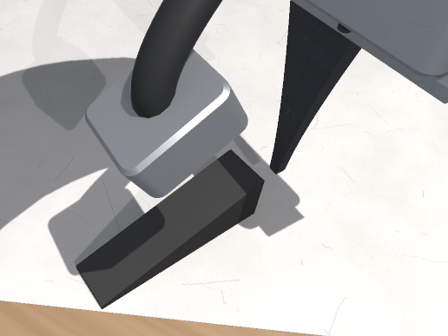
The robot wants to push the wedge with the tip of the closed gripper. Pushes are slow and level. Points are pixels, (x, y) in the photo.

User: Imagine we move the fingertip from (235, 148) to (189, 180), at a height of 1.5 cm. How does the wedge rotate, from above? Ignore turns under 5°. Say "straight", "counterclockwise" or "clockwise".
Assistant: straight
